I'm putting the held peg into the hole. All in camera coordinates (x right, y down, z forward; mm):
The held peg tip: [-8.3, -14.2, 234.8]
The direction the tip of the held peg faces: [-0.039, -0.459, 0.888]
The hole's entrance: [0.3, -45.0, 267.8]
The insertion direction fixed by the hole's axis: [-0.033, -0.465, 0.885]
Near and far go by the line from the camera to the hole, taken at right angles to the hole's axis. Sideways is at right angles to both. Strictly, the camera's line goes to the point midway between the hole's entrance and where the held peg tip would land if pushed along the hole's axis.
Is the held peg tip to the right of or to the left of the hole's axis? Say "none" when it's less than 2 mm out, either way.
Left
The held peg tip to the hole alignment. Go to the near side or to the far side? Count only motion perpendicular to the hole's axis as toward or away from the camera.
Near side
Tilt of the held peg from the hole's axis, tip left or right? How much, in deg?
0°
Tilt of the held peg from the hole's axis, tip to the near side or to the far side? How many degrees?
0°
